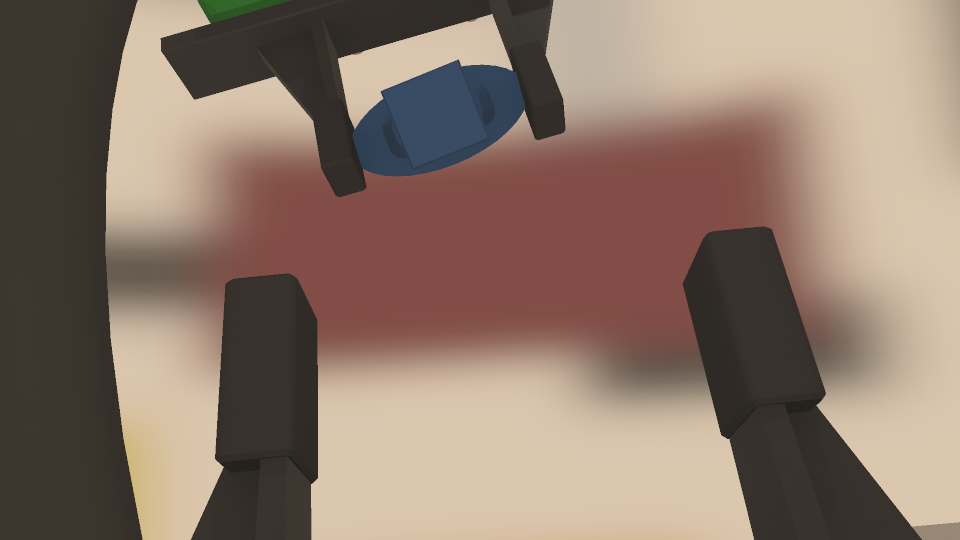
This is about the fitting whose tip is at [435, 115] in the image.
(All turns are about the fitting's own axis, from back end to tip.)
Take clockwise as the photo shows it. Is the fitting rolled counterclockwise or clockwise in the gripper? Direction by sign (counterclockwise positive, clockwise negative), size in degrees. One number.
6

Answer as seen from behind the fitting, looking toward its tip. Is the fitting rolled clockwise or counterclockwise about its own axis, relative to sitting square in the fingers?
clockwise

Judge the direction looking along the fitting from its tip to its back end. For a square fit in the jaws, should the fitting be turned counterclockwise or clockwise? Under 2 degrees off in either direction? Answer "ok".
clockwise
